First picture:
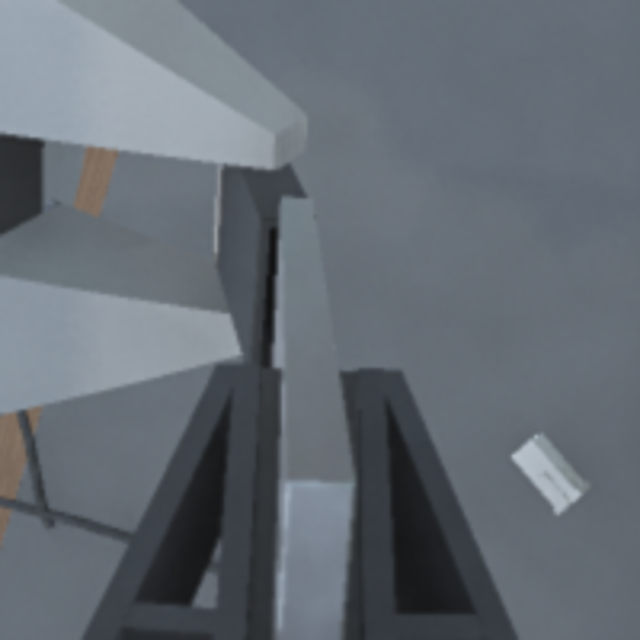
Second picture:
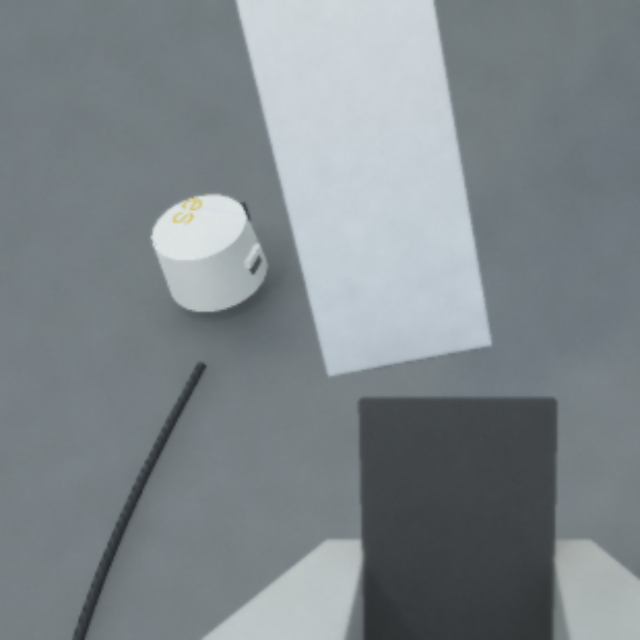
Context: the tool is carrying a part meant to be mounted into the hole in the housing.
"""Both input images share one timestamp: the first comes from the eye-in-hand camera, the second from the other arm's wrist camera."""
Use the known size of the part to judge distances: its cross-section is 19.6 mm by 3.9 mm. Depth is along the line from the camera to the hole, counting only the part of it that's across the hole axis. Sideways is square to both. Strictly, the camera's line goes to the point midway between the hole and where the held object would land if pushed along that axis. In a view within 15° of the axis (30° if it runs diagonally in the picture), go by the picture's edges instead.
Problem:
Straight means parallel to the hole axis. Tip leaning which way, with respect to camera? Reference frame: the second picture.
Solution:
Away from the camera.

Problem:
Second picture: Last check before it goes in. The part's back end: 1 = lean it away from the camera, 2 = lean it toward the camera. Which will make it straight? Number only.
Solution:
1

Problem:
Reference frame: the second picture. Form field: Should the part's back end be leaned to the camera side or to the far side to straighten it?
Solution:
The back end should be leaned 9° to the far side.

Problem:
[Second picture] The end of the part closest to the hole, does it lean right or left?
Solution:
It leans right.

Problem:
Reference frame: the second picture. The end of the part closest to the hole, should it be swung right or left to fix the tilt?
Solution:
It should be swung left.

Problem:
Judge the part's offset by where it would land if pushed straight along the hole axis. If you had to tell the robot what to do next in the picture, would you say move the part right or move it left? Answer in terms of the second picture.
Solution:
I'd say move it right.

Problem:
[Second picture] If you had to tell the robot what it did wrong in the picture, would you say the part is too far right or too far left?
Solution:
I'd say it's too far left.

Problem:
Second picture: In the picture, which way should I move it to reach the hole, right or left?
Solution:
right
